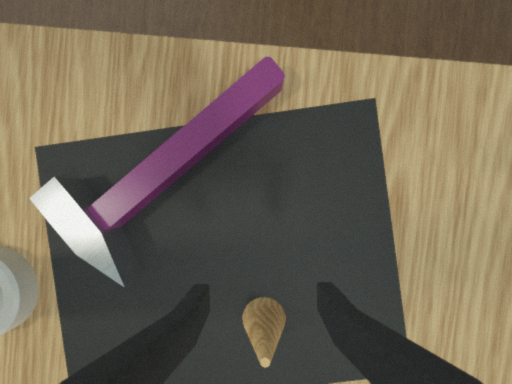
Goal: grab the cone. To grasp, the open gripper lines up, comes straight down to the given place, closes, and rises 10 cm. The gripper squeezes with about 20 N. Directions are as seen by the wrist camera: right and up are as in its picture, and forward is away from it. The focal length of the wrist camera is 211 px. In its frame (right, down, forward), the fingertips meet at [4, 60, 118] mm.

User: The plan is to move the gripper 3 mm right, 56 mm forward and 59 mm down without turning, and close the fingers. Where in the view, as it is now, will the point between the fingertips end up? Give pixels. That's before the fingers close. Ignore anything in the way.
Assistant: [264, 335]

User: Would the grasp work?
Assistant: No
